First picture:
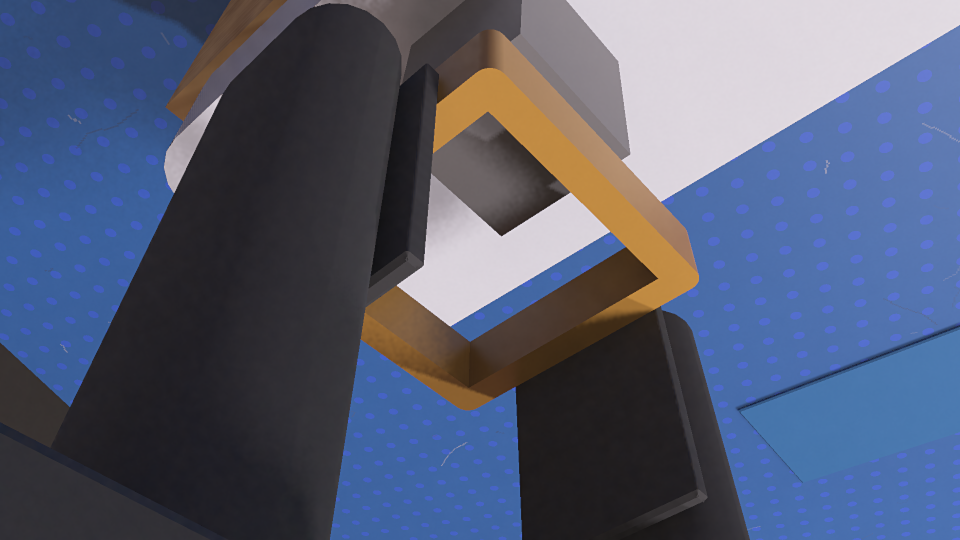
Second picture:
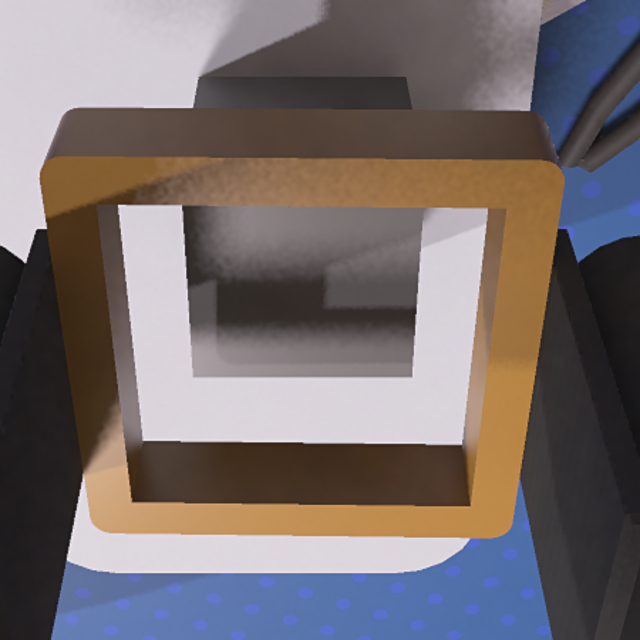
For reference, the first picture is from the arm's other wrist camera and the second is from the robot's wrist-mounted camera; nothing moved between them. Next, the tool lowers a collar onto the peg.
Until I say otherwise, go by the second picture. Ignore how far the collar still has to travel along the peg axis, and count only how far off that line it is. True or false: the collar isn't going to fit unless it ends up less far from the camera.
False

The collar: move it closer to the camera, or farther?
Farther

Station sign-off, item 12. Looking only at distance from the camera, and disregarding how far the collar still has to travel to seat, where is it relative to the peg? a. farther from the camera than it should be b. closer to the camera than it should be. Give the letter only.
b

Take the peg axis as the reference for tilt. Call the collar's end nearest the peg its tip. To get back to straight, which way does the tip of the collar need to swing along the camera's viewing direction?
Away from the camera

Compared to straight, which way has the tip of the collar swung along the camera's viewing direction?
Toward the camera
